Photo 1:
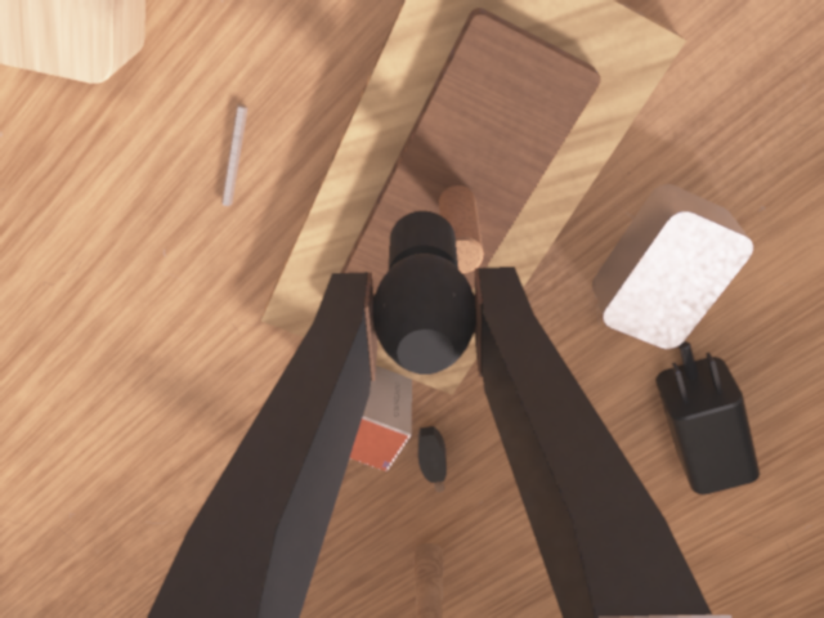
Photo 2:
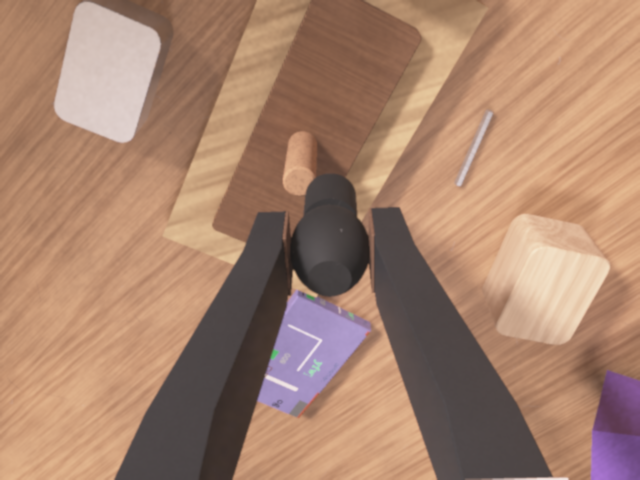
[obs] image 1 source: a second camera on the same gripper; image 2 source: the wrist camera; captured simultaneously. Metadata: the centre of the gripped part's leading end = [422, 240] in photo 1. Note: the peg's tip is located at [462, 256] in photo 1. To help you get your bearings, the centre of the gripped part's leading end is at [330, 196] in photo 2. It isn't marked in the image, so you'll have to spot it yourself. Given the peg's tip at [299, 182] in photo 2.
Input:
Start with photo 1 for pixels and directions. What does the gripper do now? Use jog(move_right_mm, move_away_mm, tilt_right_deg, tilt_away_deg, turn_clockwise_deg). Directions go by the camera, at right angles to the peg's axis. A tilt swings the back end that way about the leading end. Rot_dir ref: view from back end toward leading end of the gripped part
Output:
jog(11.1, 6.1, -1, 0, 0)
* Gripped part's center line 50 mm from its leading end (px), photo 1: [425, 343]
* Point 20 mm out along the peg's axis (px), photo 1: [465, 293]
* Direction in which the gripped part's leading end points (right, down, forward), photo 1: [0.00, -0.55, 0.84]
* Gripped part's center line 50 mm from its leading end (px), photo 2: [329, 272]
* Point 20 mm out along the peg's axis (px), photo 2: [296, 208]
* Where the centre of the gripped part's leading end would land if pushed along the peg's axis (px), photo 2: [330, 195]
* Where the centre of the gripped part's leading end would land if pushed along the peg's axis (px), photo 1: [422, 239]
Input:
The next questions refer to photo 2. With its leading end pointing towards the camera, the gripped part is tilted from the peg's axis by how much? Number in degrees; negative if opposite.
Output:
0
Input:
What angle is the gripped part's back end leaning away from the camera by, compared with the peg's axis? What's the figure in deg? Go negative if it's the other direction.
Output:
0
